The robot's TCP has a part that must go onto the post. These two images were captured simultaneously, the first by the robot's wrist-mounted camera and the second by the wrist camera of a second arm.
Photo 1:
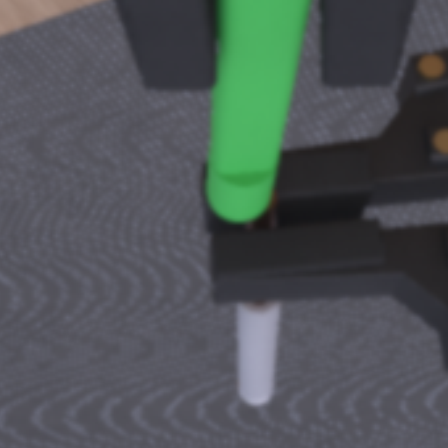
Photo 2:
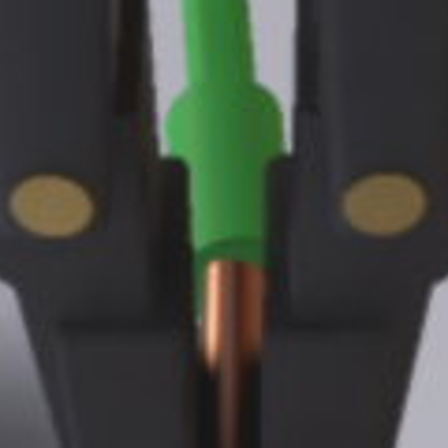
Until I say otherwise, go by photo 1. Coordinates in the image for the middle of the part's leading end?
(238, 191)
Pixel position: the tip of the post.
(261, 197)
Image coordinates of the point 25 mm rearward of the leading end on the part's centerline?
(245, 136)
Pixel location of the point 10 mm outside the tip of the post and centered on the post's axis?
(262, 174)
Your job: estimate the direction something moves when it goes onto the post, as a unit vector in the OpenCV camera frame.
[-0.01, 0.32, 0.95]
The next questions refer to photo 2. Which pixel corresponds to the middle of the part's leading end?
(237, 285)
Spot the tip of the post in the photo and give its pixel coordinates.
(232, 283)
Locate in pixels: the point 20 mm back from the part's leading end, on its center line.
(222, 107)
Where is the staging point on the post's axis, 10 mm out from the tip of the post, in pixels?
(234, 192)
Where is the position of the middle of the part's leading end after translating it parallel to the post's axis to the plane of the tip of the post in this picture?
(236, 316)
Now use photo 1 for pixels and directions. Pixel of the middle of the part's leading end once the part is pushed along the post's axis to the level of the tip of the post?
(239, 198)
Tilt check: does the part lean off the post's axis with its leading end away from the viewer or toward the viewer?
Away
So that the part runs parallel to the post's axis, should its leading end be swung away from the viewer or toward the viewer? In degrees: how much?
Toward, 4.2 deg
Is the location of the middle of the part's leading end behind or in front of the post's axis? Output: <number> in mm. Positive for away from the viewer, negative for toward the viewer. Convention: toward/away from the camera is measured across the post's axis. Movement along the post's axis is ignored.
-0.2
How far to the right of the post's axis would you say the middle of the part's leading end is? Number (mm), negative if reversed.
-3.7
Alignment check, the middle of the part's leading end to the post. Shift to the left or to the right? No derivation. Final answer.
Right
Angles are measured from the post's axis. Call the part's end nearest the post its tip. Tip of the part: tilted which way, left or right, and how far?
2.8° to the left
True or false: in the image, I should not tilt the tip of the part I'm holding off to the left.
True
